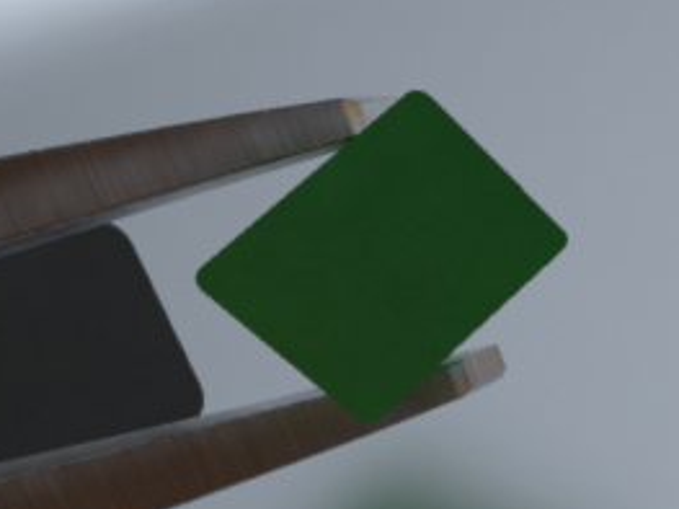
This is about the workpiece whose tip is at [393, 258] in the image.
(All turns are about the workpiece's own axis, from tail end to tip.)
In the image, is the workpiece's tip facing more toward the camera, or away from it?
Toward
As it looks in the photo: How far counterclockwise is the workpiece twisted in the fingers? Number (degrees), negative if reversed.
26
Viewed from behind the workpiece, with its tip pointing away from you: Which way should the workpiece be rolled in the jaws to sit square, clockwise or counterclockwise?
Counterclockwise
